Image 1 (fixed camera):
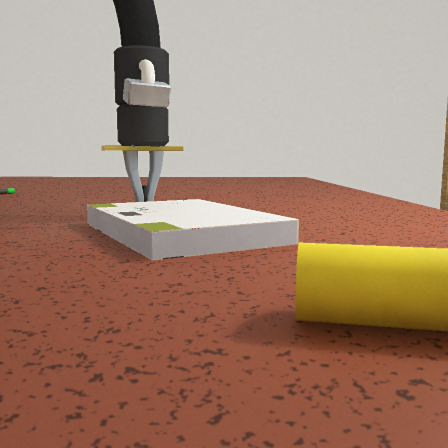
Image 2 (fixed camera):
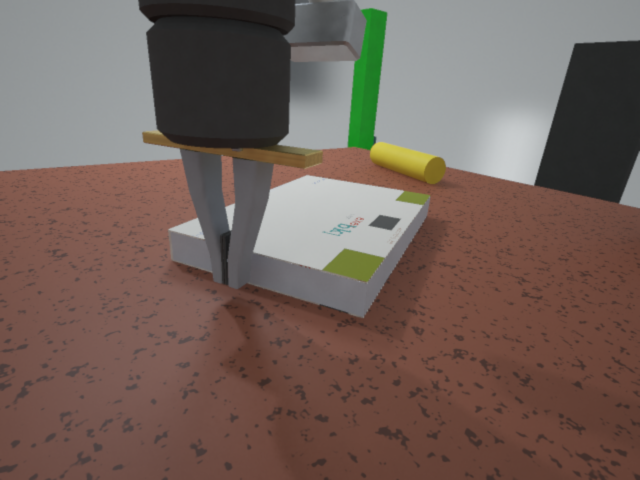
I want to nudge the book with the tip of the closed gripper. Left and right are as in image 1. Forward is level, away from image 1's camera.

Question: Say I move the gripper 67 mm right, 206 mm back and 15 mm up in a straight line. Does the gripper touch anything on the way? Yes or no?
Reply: Yes
